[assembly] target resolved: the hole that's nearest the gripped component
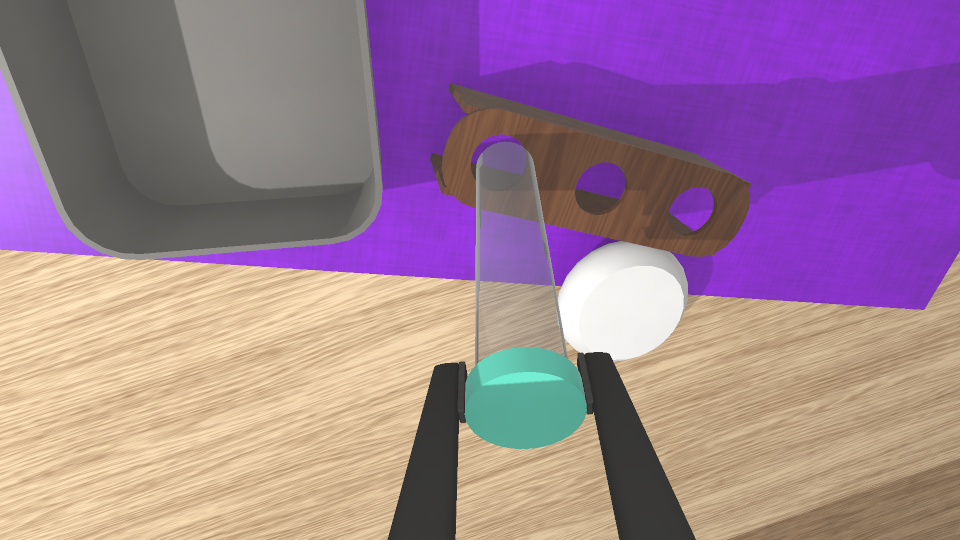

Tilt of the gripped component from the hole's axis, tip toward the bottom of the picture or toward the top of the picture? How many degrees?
up, 10°
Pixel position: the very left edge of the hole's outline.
(470, 165)
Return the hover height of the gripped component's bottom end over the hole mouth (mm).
3.6 mm
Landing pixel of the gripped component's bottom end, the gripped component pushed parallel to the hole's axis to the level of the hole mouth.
(503, 164)
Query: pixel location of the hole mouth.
(499, 163)
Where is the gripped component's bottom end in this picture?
(505, 167)
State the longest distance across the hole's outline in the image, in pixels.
59 px
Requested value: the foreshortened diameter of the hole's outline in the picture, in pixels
55 px
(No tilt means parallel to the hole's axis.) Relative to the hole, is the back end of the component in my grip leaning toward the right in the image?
No
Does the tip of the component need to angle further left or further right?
Further left
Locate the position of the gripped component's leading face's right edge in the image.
(530, 168)
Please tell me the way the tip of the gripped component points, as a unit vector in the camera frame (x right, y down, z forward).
[0.00, -0.61, 0.79]
